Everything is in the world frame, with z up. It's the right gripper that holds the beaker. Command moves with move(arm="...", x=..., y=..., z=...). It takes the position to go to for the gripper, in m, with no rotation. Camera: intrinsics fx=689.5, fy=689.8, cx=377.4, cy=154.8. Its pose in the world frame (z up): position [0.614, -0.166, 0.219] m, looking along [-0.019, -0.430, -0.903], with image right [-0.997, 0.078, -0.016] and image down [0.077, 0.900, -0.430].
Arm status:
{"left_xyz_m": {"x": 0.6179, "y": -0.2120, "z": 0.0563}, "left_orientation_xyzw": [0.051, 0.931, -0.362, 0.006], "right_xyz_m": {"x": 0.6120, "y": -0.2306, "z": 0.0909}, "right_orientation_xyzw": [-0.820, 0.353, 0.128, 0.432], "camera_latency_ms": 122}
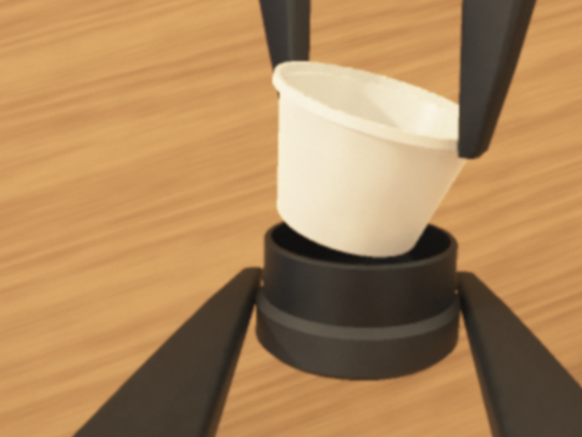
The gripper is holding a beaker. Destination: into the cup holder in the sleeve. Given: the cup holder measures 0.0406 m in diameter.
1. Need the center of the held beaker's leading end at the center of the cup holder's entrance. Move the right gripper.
move(arm="right", x=0.6092, y=-0.2286, z=0.0855)
